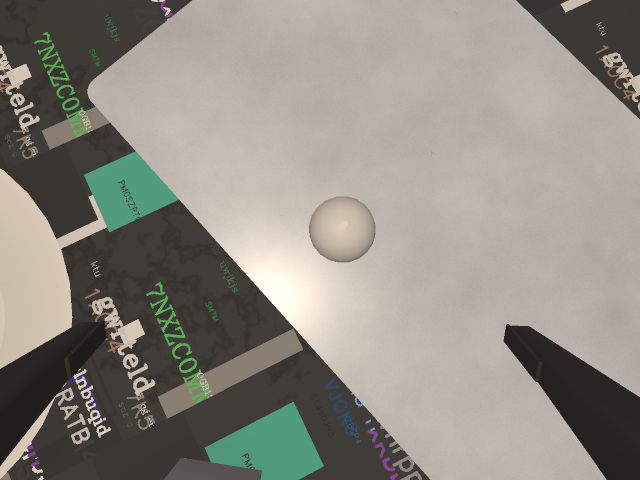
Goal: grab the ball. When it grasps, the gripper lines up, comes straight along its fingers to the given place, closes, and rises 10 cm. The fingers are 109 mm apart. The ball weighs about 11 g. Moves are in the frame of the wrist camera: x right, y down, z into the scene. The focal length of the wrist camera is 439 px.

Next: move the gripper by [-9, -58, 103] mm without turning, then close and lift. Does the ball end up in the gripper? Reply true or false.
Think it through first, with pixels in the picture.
Open fingertips: [188, 173] and [402, 176]
Their height above the table: 16 mm
Way in: clear.
Between the pads: nothing. They close 6 mm to the side of it.
Answer: false

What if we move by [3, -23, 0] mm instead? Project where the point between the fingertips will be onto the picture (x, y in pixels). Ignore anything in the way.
[316, 246]

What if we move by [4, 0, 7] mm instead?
[321, 325]

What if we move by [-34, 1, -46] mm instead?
[98, 395]
